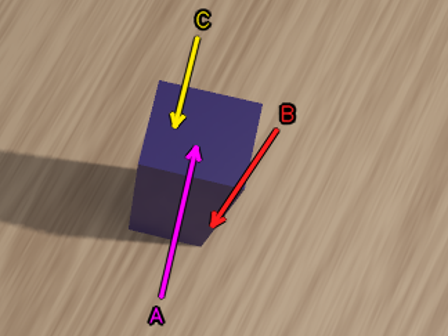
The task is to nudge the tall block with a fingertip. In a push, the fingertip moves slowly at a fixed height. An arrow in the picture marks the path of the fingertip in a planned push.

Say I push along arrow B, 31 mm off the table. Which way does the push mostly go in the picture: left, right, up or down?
down

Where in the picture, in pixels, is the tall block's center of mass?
(183, 177)

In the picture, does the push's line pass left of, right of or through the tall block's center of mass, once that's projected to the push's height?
Right of it

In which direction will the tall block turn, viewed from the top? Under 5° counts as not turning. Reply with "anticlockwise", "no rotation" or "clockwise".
clockwise
